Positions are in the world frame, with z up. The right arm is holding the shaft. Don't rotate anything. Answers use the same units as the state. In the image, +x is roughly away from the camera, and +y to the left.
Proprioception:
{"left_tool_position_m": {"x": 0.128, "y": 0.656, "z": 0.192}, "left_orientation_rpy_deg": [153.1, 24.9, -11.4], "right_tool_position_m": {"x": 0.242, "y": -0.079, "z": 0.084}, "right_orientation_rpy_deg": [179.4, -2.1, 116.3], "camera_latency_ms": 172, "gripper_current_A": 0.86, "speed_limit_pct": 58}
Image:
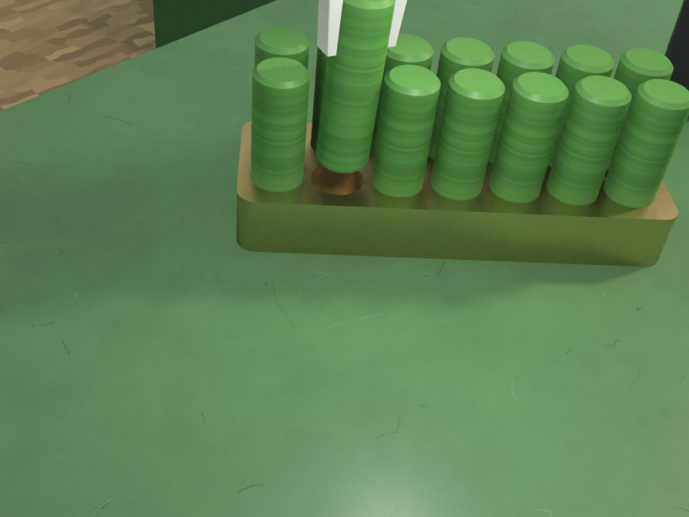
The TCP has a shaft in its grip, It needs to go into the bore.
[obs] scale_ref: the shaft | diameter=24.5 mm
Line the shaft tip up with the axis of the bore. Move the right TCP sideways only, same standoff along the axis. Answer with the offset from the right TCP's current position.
{"x": -0.001, "y": 0.001, "z": 0.000}
